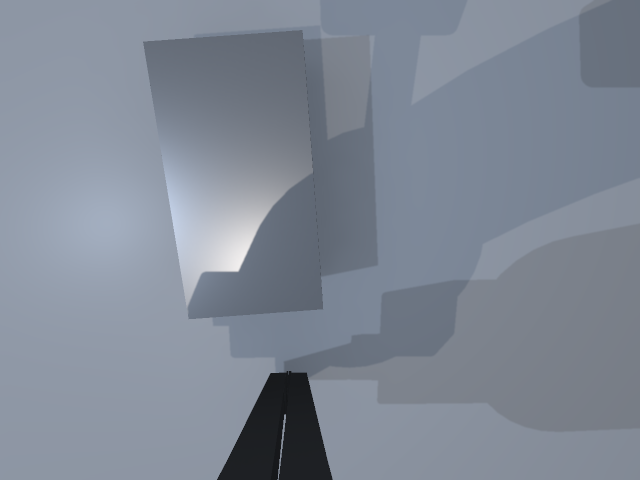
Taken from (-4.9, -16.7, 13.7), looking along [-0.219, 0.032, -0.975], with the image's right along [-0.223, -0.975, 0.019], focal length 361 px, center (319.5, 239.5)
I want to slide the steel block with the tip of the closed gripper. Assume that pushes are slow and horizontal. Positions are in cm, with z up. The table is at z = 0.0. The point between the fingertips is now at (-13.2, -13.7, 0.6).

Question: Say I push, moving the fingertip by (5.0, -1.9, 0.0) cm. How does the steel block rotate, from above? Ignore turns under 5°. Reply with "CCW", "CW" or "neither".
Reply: CCW

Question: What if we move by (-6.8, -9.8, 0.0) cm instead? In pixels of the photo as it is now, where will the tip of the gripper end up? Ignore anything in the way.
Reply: (543, 467)

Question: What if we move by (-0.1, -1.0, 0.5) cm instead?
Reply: (314, 384)
